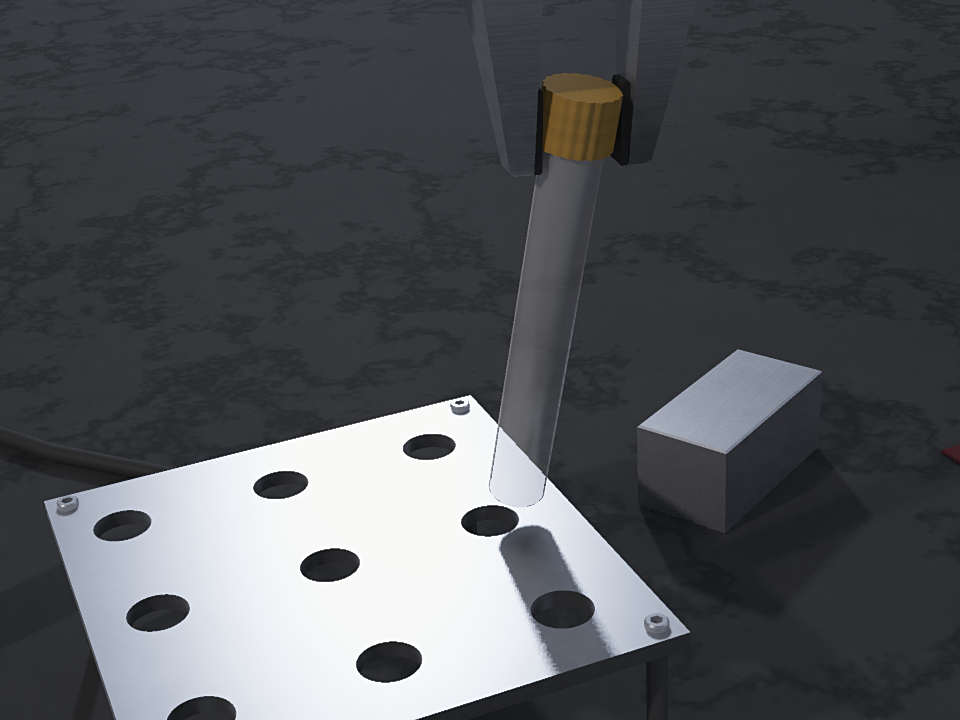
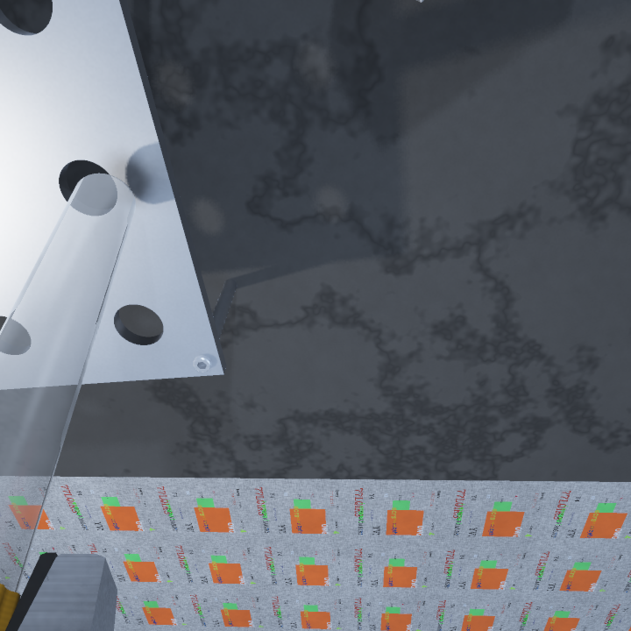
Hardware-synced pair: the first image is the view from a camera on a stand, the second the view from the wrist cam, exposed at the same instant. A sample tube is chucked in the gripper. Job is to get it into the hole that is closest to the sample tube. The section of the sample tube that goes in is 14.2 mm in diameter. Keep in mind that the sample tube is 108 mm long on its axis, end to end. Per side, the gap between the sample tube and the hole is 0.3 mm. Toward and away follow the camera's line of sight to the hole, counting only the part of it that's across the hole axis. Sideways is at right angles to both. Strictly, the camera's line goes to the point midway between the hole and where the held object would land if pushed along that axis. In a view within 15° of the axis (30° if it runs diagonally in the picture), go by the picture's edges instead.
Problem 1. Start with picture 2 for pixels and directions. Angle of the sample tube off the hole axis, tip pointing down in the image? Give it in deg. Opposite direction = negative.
-11

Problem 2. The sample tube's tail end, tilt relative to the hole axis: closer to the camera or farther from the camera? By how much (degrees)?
Closer, 3 degrees

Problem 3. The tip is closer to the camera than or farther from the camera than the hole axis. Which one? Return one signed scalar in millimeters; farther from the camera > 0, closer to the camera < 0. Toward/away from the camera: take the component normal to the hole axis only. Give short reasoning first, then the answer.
Picture 2: tip at (106, 198), hole at (88, 188)
Picture 1: tip at (515, 492), hole at (489, 520)
Let g be the gap along the axis, d the offset away from picture 2's camera, and s the offset downward in picture 2
s ≈ 4.4 mm
In picture 2 it looks -1.3 mm out along the axis: 0.53 g + 0.85 d - 0.02 s = -1.3
In picture 1 it looks 6.6 mm out along the axis: 0.84 g - 0.43 d - 0.33 s = 6.6
Solving: g = 6.7 mm, d = -5.6 mm
Answer: -5.6
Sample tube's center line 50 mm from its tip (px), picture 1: (544, 319)
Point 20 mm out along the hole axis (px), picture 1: (485, 452)
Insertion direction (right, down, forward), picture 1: [0.06, 0.89, 0.45]
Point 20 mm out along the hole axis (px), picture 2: (52, 220)
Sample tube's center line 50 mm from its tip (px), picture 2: (50, 334)
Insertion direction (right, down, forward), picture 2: [0.04, -0.55, 0.83]
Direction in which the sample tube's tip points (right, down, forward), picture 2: [-0.11, -0.64, 0.76]
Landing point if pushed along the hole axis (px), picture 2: (115, 189)
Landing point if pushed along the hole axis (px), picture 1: (517, 515)

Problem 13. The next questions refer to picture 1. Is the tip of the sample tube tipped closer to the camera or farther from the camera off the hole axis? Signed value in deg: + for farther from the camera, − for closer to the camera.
4

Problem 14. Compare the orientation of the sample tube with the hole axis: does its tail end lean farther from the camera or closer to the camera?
Closer

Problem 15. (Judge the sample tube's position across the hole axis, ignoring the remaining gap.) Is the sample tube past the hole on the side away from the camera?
Yes

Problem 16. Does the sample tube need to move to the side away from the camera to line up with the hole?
No
